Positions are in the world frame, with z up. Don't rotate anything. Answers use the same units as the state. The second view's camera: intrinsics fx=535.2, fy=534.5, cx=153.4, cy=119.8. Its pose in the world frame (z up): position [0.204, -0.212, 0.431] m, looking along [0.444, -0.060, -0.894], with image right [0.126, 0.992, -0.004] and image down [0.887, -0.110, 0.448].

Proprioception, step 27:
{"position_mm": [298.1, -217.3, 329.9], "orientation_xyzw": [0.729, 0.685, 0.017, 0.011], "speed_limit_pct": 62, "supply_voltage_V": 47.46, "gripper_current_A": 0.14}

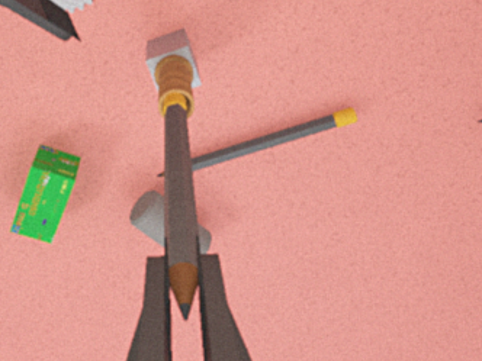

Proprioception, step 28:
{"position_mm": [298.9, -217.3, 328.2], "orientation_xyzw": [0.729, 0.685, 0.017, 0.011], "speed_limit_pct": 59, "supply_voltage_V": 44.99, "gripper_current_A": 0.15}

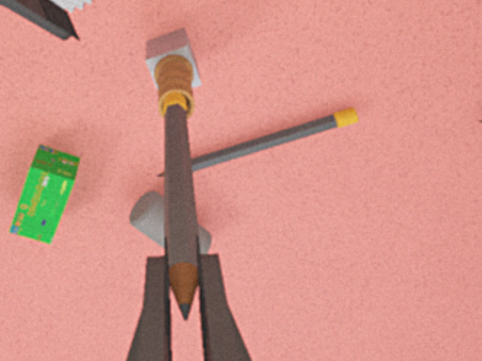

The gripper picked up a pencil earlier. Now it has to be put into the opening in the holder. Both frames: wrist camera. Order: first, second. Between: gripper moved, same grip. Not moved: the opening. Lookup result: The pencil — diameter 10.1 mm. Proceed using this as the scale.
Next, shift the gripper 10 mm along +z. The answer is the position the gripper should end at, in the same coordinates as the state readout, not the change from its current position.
[298.9, -217.3, 338.2]
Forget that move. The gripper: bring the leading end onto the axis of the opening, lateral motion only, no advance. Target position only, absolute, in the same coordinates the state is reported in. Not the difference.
[304.4, -216.8, 328.2]
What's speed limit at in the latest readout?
59%
